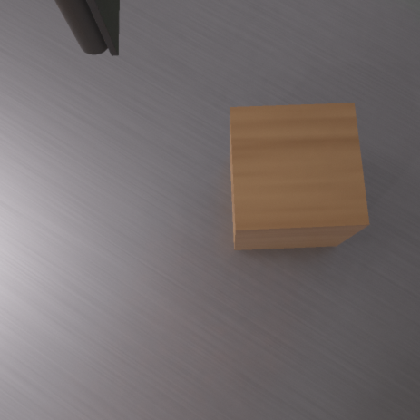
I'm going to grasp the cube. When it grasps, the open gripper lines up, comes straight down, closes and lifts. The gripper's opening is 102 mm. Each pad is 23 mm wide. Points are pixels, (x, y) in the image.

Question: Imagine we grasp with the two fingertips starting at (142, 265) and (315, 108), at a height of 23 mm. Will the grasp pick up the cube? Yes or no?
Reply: No
